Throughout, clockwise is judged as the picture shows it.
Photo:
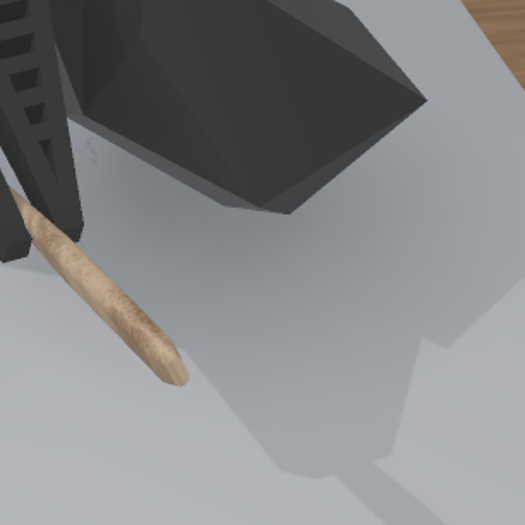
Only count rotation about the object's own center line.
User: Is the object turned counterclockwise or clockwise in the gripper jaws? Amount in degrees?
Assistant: Counterclockwise, 20.4°

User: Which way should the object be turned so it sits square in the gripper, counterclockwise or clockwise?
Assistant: Clockwise
